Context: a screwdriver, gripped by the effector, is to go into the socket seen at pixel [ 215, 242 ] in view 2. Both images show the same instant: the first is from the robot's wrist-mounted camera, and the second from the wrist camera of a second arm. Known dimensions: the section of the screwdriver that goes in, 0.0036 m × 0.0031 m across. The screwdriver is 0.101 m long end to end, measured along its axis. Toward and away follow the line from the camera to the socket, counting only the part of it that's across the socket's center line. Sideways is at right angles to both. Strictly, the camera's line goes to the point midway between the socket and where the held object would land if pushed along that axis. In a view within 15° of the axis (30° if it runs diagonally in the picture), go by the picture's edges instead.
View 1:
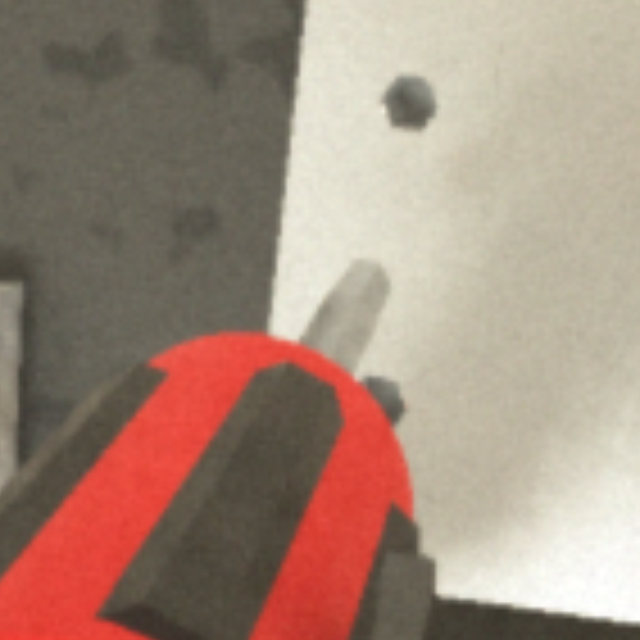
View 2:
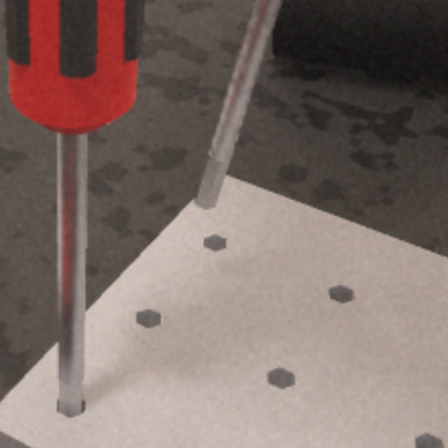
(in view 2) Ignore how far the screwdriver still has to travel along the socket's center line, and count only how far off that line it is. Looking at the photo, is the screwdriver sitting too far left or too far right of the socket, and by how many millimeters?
Too far left, 2.2 mm
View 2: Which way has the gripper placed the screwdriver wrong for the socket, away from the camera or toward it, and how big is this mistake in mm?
Toward the camera, 10.2 mm.
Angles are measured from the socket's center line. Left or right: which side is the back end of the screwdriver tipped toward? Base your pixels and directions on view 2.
Right
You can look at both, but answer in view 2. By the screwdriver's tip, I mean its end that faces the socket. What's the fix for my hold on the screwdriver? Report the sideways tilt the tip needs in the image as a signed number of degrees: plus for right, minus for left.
9.4°
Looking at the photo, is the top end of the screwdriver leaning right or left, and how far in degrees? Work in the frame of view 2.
Right, 9.4°
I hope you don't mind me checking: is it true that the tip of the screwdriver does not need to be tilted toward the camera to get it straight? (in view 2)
No
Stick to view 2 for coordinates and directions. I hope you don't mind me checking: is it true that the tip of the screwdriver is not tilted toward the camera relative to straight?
Yes
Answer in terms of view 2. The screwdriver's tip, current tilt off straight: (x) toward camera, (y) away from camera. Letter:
y
